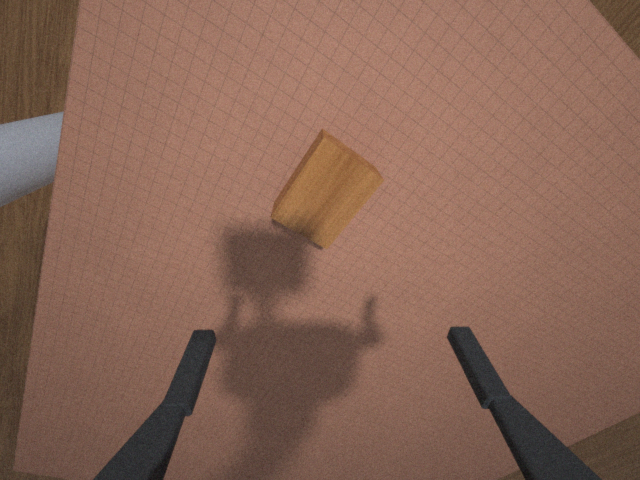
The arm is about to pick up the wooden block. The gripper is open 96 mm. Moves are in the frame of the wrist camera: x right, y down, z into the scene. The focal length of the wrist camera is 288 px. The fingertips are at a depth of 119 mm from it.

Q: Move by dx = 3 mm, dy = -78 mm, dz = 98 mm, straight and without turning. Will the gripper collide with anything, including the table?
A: Yes.

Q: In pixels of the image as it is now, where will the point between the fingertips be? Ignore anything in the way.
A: [331, 187]
